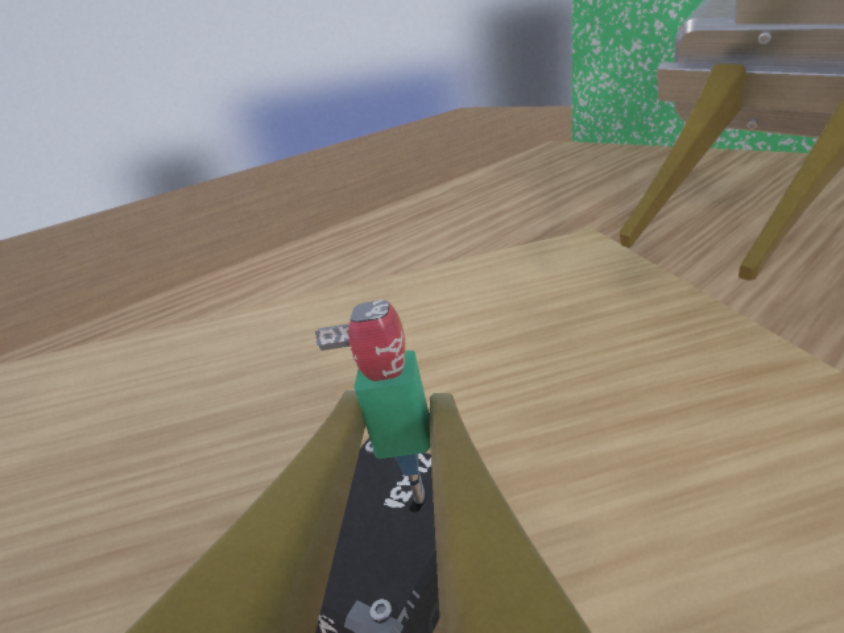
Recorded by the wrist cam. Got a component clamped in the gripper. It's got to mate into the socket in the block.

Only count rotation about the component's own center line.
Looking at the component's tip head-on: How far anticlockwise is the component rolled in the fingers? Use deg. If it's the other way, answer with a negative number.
+1
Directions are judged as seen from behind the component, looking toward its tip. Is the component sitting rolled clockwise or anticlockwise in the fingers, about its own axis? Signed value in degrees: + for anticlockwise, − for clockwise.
-1
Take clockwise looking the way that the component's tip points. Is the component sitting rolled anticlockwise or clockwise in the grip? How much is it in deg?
1 degree clockwise
